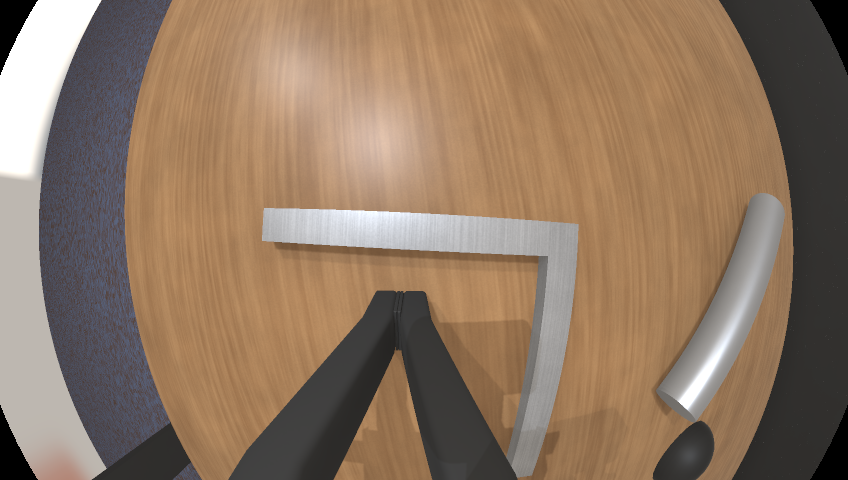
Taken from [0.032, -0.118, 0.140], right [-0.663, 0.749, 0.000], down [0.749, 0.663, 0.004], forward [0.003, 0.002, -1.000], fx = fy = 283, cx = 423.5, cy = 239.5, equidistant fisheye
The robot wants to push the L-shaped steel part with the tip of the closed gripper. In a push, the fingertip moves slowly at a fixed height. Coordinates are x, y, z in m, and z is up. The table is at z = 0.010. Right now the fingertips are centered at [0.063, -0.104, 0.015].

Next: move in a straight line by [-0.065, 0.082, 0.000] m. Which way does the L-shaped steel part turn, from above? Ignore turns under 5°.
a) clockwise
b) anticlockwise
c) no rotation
c
